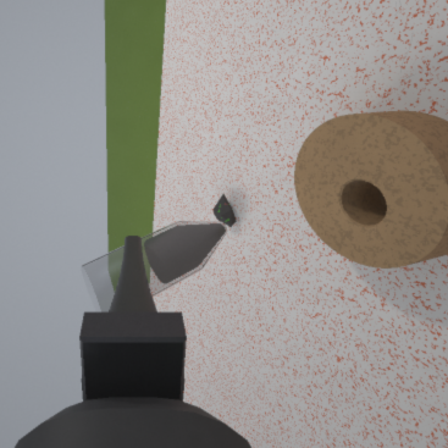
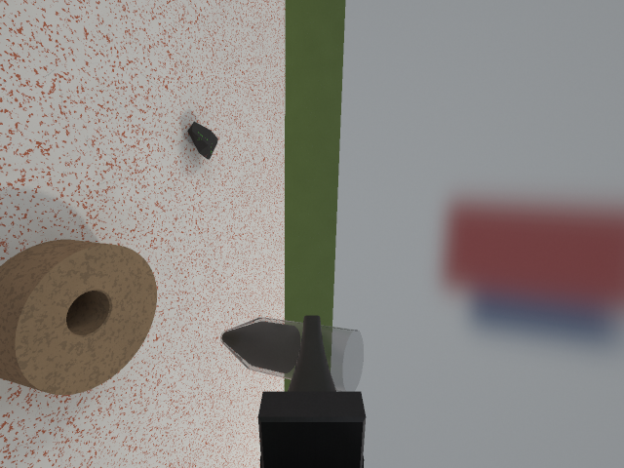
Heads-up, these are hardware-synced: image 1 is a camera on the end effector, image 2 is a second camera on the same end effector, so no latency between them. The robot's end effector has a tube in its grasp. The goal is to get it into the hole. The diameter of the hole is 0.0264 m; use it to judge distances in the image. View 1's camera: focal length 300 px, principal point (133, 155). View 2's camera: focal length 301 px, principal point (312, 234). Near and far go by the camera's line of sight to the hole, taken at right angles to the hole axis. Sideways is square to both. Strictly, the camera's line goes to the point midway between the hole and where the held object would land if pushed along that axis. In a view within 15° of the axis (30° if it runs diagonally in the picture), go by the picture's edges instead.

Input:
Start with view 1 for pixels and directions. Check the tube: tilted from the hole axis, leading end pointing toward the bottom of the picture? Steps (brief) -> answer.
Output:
Leading end at (223, 227)
50 mm back along its center line: (136, 271)
If it were straight, that would be at (128, 244)
The difference has a component of 27.7 px toward the bottom of the picture
At about 2.32 px/mm, that's 27.7 / 2.32 = 11.9 mm
Its back end leans asin(11.9 / 50) = 14° that way, so its leading end points toward the top of the picture
Answer: no

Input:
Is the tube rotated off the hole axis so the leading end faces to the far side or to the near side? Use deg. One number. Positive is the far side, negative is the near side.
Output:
+3

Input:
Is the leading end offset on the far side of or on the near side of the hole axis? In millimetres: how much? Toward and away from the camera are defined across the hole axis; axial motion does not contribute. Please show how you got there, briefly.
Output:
View 1: leading end at (223, 227), hole at (361, 202)
View 2: leading end at (224, 336), hole at (90, 312)
Let g be the gap along the axis, d the offset away from view 1's camera, and s the offset downward in view 1
s ≈ 0.1 mm
In view 1 it looks 58.4 mm out along the axis: 0.63 g + 0.77 d = 58.4
In view 2 it looks -1.3 mm across the axis (down is positive): -0.97 d - 0.23 s = -1.3
Solving: g = 91.1 mm, d = 1.3 mm
Answer: 1.3 mm to the far side
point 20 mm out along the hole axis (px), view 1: (334, 207)
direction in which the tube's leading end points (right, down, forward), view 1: [0.88, -0.30, 0.37]
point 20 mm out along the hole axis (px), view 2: (116, 318)
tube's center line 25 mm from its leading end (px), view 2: (262, 343)
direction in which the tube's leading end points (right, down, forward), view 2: [-0.88, 0.02, 0.47]
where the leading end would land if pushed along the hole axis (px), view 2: (91, 310)
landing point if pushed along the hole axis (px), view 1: (359, 203)
